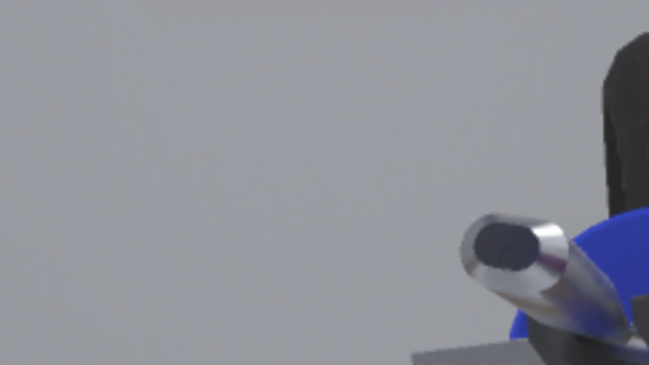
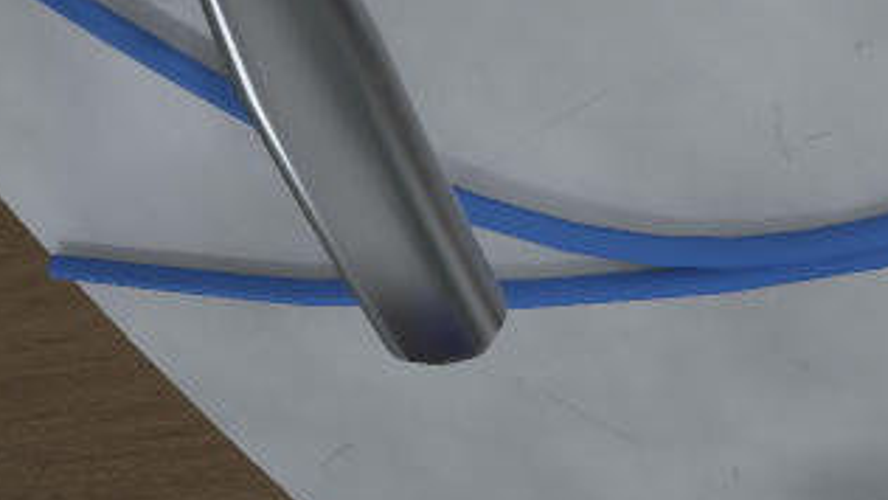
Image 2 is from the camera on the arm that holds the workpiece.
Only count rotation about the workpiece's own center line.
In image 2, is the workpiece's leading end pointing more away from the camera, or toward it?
Away
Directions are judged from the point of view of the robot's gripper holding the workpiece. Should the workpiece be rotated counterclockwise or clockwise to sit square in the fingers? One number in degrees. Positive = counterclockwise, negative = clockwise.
-17
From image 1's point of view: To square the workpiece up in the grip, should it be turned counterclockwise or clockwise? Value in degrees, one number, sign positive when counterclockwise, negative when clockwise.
17
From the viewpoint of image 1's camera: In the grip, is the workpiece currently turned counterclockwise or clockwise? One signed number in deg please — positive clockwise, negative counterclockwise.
17
